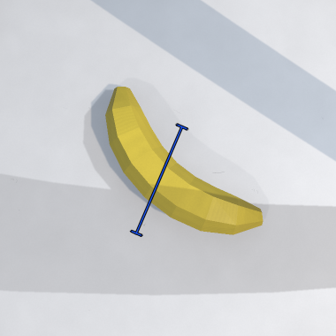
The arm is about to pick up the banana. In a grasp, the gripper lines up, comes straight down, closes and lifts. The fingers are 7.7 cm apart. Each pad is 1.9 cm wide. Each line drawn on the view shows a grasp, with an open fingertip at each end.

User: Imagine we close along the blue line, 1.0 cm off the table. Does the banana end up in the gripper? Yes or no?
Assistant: Yes
